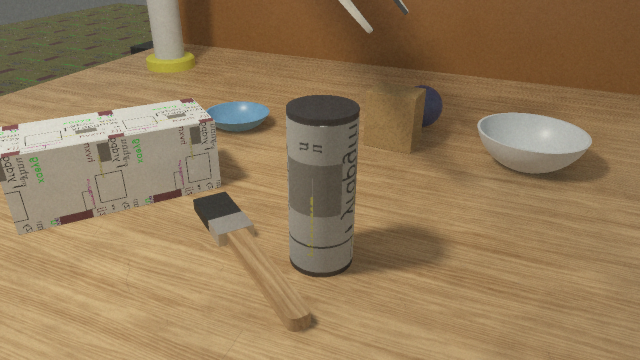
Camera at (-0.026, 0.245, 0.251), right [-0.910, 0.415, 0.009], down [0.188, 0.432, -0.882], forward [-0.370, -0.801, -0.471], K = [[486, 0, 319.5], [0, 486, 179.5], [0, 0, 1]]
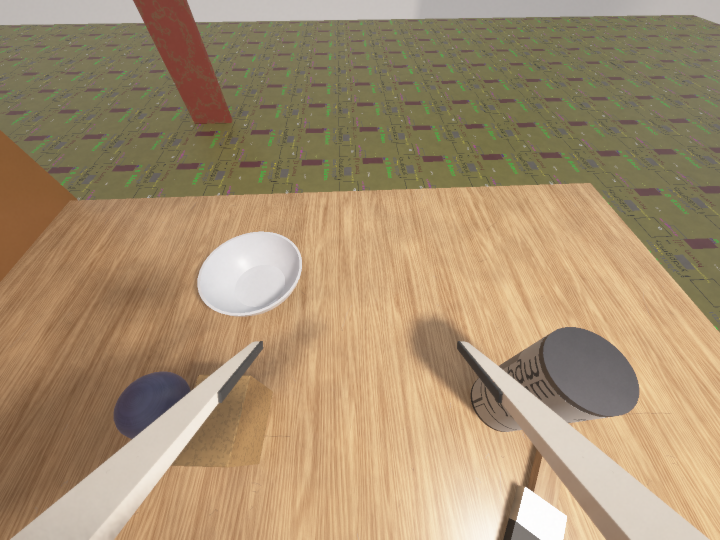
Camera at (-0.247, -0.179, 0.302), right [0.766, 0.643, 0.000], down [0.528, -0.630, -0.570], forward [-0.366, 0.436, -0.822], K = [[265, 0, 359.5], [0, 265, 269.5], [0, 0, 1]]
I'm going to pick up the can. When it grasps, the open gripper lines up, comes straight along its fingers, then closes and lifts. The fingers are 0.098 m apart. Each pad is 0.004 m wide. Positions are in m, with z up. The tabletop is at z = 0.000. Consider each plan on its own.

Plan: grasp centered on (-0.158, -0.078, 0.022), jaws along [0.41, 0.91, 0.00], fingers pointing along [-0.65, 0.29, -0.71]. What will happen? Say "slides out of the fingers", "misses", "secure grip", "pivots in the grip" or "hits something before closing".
slides out of the fingers

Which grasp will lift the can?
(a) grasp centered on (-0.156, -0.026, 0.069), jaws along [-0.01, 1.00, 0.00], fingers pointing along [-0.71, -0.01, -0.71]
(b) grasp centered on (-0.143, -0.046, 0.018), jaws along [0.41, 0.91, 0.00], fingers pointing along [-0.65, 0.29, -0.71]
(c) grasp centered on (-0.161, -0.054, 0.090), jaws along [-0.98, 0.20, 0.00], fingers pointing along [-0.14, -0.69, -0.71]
(c)

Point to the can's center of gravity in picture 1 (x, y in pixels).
(321, 188)

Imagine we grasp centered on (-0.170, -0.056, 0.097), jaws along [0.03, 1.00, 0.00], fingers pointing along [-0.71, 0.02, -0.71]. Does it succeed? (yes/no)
yes

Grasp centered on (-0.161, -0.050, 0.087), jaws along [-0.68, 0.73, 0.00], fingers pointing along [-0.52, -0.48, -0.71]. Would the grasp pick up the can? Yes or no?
Yes

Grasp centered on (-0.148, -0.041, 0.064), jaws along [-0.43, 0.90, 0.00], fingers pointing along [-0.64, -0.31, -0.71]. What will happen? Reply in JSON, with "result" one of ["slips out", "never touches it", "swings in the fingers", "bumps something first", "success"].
{"result": "slips out"}
